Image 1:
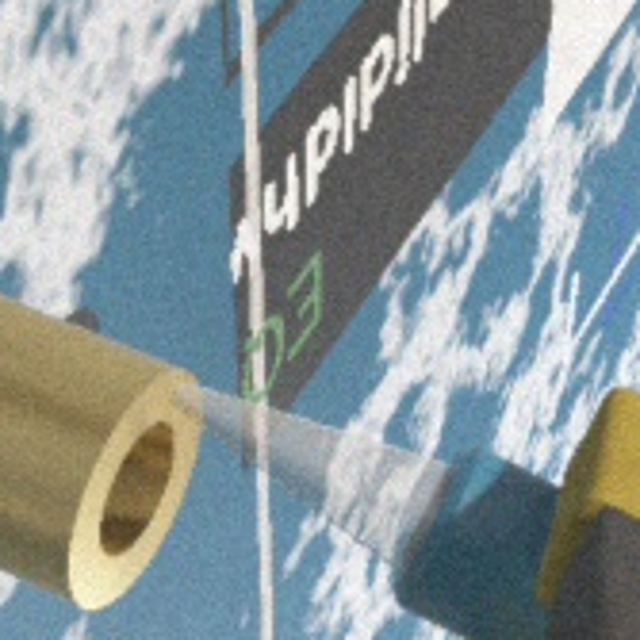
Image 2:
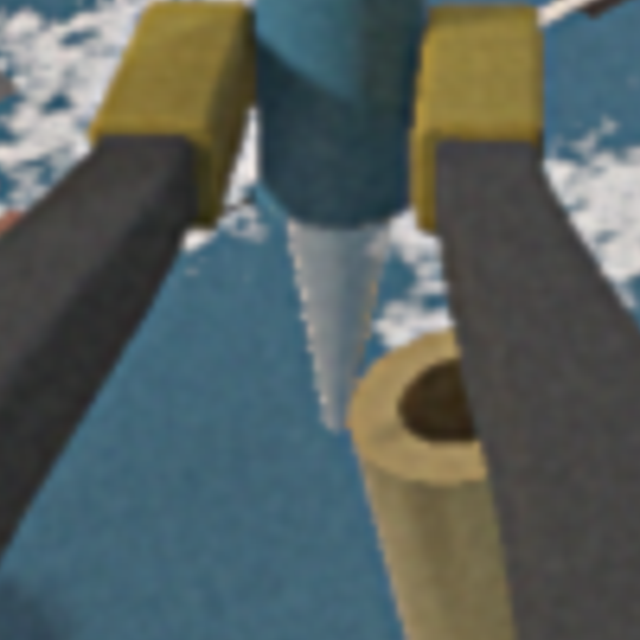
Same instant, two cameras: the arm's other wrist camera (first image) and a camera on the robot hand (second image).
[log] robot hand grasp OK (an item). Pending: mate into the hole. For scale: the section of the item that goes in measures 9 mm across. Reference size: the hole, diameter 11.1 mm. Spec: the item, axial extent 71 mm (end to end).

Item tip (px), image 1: [175, 391]
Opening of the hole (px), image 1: [138, 489]
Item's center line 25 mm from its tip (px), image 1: [483, 548]
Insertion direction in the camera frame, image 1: [-0.92, -0.38, 0.11]
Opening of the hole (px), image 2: [460, 399]
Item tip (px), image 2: [336, 427]
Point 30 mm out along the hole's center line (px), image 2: [397, 118]
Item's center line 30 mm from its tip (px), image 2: [340, 87]
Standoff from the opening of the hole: 0.0026 m
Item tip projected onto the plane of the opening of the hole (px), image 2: [342, 449]
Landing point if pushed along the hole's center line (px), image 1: [144, 378]

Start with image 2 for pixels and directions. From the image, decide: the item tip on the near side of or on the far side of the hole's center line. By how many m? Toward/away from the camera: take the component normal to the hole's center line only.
Near side, 0.0023 m

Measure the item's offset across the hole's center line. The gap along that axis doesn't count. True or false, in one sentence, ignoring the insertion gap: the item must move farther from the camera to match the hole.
True, it must move farther from the camera.

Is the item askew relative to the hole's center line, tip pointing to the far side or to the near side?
Near side

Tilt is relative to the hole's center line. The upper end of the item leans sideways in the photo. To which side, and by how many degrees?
Right, 13°

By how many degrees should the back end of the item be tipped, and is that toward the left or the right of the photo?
13°, toward the left.
